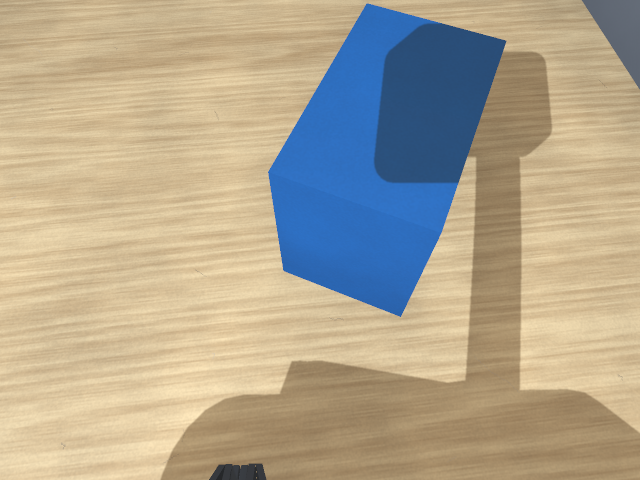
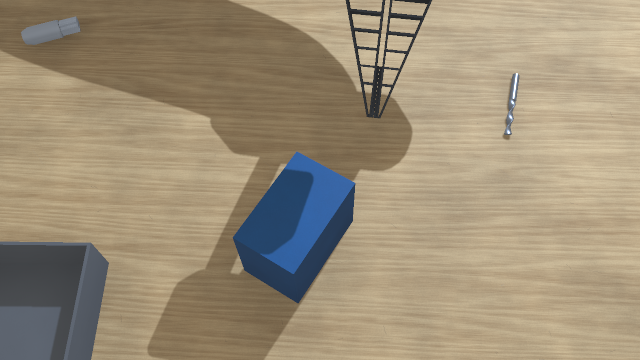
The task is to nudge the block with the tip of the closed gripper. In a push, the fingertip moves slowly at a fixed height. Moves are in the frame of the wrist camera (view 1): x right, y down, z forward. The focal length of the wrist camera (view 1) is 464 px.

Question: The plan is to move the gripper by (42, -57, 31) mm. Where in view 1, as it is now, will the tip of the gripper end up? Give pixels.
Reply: (401, 229)

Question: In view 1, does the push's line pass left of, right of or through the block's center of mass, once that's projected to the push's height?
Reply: Right of it

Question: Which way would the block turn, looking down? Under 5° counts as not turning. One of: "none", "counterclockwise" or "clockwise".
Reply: counterclockwise

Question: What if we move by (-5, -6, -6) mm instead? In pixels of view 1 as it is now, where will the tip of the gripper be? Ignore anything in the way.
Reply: (212, 464)
